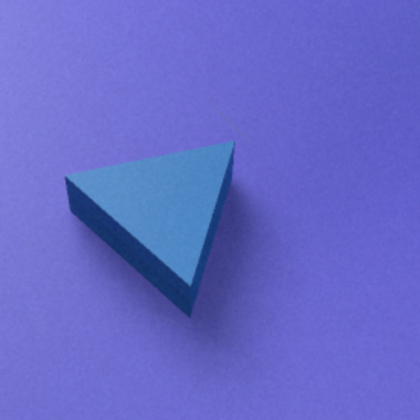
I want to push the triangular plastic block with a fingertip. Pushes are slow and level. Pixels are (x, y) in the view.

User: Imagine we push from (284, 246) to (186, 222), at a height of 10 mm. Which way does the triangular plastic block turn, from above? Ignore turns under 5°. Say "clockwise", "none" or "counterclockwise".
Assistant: none
